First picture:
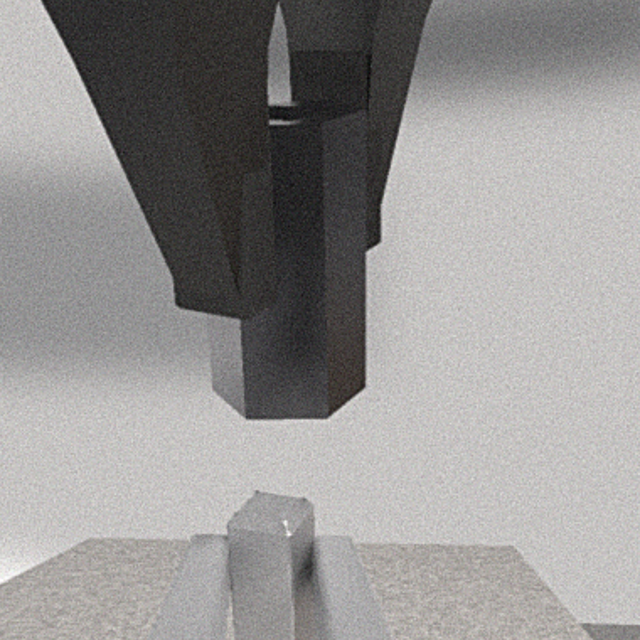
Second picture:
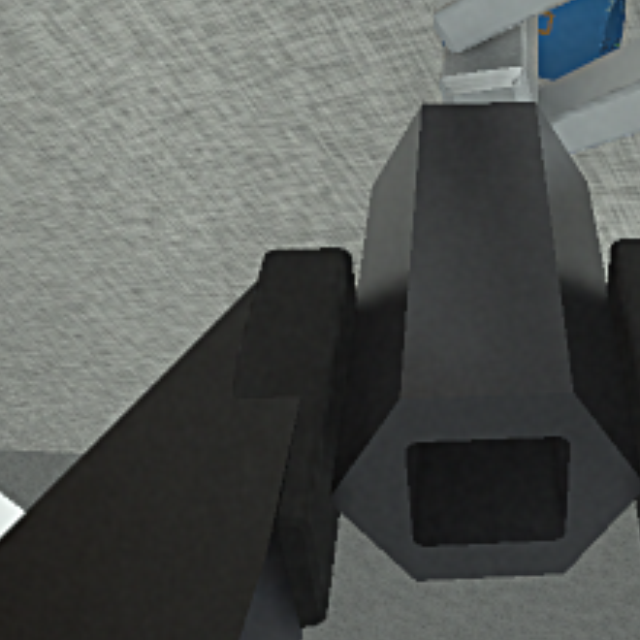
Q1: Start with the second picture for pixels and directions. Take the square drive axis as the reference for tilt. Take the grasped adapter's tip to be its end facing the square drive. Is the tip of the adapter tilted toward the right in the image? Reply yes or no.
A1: no

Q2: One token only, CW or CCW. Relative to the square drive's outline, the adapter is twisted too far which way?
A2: CW

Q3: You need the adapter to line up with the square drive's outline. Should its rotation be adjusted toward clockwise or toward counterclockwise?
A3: It should be adjusted toward counterclockwise.

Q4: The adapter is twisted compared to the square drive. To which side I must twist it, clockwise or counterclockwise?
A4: Counterclockwise

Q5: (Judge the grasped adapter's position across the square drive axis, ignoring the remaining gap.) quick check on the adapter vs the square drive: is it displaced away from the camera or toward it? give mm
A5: toward the camera, 5 mm

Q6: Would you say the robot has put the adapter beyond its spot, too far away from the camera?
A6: No

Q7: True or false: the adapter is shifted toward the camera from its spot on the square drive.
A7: True

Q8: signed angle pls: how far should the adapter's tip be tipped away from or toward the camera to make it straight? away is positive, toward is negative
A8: -3°

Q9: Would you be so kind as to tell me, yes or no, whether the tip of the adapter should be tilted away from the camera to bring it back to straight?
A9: No

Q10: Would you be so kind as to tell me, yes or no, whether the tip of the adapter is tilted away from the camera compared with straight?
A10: Yes
